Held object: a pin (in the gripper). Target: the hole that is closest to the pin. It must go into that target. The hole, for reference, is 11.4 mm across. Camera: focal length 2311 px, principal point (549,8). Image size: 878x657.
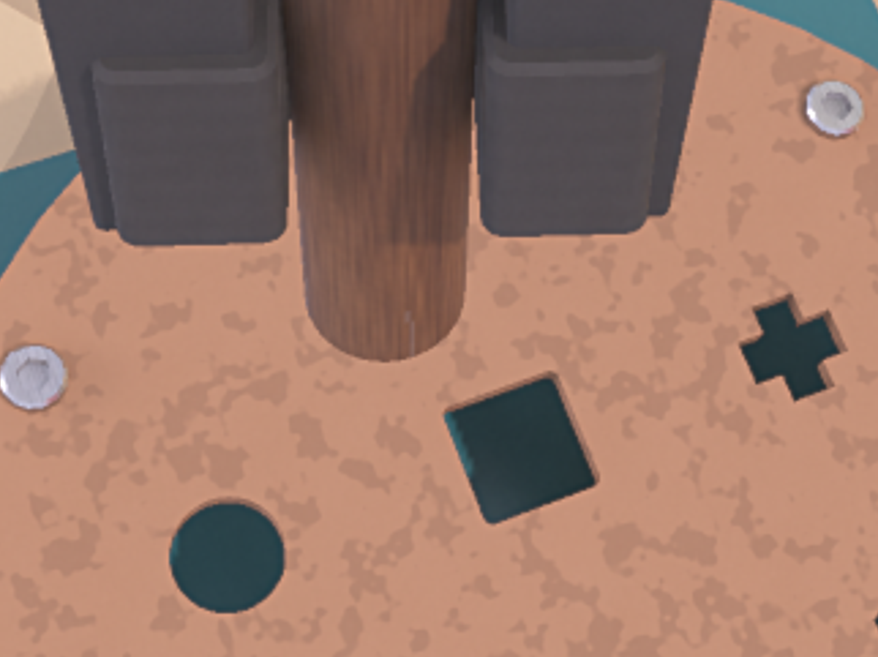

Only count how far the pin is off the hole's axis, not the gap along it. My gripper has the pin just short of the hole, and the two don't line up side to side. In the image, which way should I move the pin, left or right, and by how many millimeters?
Left, 8.2 mm
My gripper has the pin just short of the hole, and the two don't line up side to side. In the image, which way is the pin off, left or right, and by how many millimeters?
Right, 8.2 mm
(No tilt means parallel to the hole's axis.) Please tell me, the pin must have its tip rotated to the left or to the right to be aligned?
To the left.
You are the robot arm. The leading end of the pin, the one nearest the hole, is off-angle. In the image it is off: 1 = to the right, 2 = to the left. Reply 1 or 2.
1
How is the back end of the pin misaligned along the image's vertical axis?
Tilted up
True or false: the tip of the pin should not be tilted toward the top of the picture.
False
